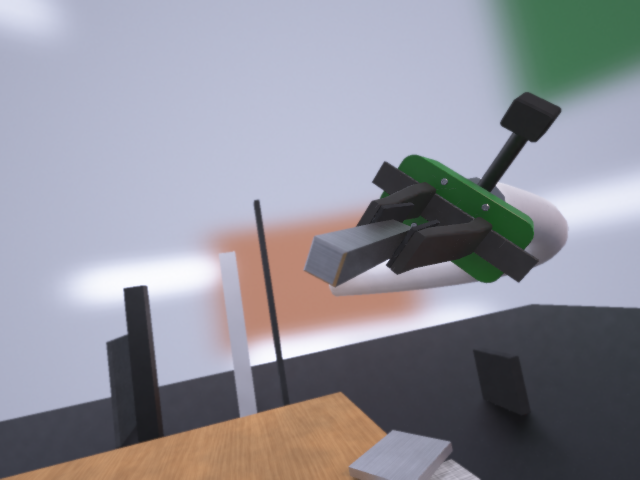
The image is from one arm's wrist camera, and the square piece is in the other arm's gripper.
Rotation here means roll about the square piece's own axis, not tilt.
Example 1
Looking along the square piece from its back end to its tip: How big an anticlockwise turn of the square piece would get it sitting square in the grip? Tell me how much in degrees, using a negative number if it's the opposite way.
13
